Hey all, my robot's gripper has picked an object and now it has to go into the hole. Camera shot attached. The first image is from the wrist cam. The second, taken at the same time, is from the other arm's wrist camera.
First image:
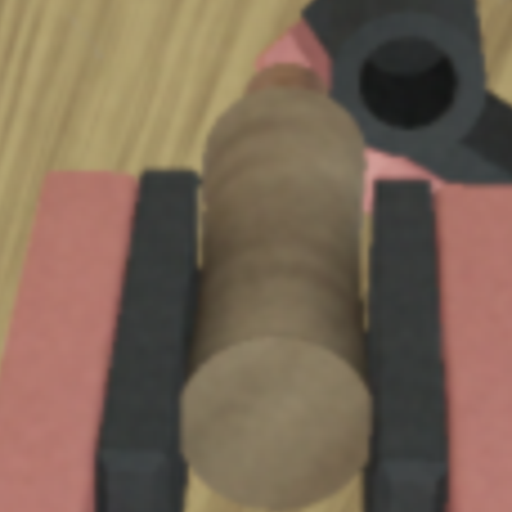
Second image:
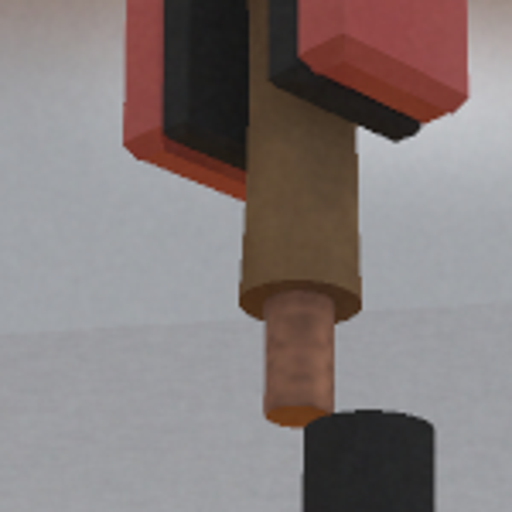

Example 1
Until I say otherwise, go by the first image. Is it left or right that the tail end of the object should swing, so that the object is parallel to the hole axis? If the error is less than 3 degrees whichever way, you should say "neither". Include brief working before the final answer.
Leading end at (287,102)
30 mm back along its center line: (276,414)
If it were straight, that would be at (272,418)
The difference has a component of 3.8 px right
At about 27.0 px/mm, that's 3.8 / 27.0 = 0.1 mm
Its tail end leans asin(0.1 / 30) = 0° that way
Answer: neither
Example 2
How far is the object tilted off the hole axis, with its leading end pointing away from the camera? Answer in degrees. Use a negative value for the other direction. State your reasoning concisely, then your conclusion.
If it were straight, the object would be seen about 23° from end-on
It's seen about 23° from end-on
Its tail end leans 23 - 23 = 0°
Answer: 0
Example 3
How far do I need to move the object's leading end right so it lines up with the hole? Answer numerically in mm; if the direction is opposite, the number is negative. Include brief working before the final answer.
Leading end at (287,102), hole at (408,86)
Gap along the axis ≈ 2.2 mm
Pushed straight in, it lands at (287,83)
Its miss has a component of 120.3 px left
Scale that way ≈ 21.13 px/mm
Offset = 120.3 / 21.13 = 5.7 mm
Answer: +5.7
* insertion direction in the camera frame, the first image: [0.00, -0.46, 0.89]
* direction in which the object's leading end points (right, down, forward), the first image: [-0.01, -0.45, 0.89]
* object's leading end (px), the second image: (298,417)
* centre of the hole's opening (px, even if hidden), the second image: (369,431)
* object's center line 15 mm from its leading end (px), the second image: (302,178)
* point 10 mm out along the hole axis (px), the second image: (369,265)
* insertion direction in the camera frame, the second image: [0.01, 0.98, -0.21]
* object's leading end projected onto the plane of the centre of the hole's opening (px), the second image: (298,453)
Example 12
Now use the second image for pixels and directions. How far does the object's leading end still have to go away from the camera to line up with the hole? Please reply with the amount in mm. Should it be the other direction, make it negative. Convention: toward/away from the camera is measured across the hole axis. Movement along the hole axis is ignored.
-4.0
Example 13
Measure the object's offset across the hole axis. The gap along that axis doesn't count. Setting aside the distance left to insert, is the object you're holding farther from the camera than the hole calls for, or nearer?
Farther
